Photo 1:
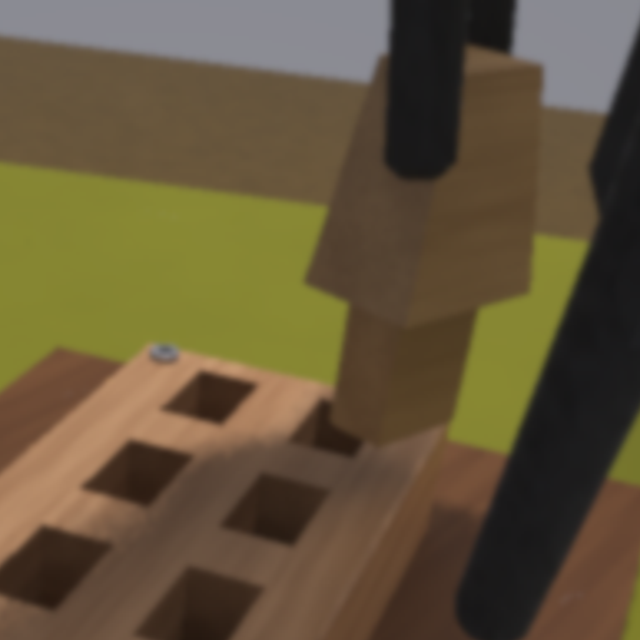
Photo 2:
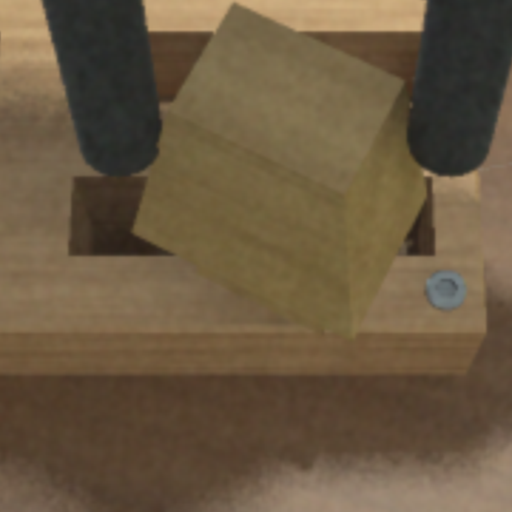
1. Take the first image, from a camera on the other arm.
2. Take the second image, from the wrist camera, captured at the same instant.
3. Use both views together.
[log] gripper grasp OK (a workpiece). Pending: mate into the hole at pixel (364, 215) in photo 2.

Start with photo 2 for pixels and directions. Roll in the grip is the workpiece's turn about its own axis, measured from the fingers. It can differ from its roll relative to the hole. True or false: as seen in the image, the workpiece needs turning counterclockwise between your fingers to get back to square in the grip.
True

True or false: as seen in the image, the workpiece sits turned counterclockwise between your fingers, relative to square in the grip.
False

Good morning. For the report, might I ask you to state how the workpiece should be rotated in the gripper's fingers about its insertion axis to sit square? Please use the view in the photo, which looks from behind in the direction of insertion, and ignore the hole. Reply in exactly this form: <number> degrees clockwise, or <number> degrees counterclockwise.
27 degrees counterclockwise

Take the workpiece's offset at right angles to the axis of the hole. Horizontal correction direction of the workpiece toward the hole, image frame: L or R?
R

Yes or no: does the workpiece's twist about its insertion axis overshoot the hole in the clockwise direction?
Yes

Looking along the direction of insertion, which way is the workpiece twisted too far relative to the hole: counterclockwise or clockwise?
clockwise

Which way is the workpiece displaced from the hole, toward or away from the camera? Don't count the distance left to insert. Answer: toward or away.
toward

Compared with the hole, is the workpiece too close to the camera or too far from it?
Too close
